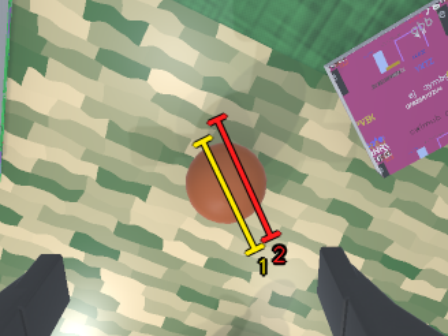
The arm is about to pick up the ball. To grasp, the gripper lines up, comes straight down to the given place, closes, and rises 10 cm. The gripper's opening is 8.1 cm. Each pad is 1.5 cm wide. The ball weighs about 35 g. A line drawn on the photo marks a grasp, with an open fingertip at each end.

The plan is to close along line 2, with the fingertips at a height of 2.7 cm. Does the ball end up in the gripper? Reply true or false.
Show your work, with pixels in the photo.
Open fingertips: (217, 119) and (270, 236)
Way in: clear.
The fingers overlap it by 2.1 cm from their tips.
Width at the pads: 4.5 cm
Once gripped, the pads press on it about 15° from head-on.
Weight: about 35 g
Center of mass: (226, 182), 1.1 cm horizontally from the middle of where it's gripped
The pads can hold that.
Answer: true
